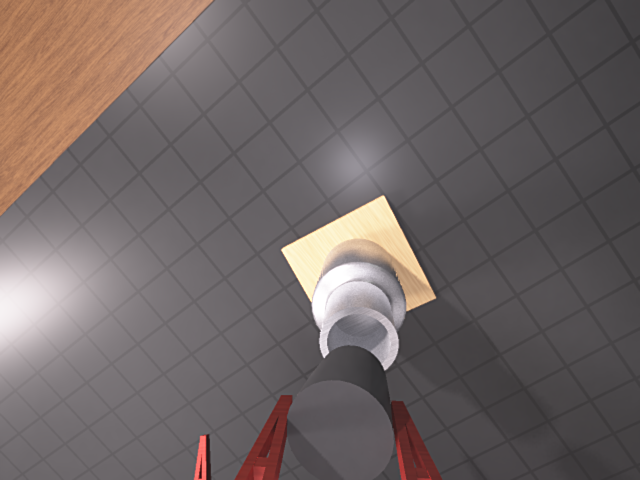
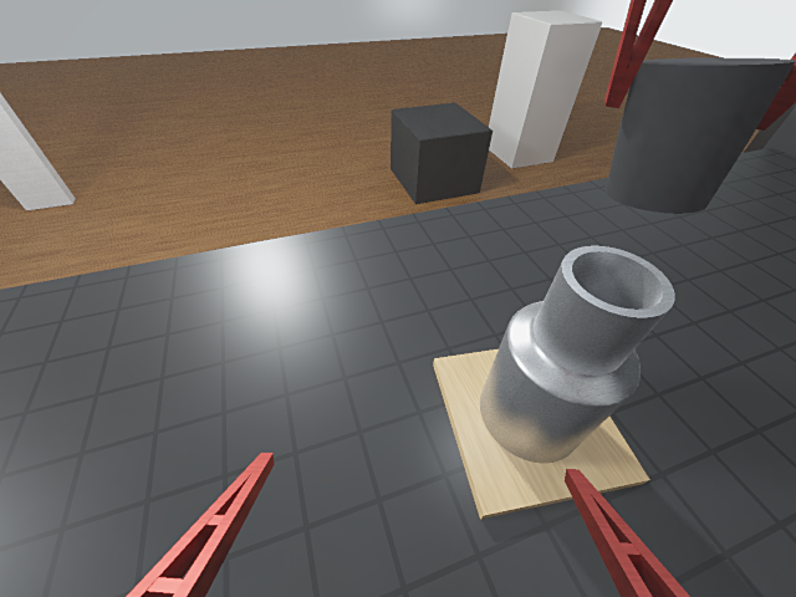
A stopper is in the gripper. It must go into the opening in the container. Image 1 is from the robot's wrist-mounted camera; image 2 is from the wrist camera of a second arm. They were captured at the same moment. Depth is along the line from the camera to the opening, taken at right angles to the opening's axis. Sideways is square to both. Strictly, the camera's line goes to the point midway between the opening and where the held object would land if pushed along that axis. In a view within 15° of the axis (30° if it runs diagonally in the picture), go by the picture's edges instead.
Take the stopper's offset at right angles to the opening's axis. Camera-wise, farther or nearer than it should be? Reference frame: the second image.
Farther

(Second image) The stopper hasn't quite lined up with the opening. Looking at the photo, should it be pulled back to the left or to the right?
It should be pulled back to the right.

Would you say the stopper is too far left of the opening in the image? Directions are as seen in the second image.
Yes

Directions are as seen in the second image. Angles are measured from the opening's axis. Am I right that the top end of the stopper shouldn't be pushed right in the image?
No

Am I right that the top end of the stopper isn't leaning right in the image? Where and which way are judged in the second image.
Yes

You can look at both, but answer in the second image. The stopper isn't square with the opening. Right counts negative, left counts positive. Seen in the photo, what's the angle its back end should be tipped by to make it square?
-9°

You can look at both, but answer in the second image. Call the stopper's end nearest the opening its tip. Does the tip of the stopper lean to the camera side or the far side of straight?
It leans to the camera side, by 6°.
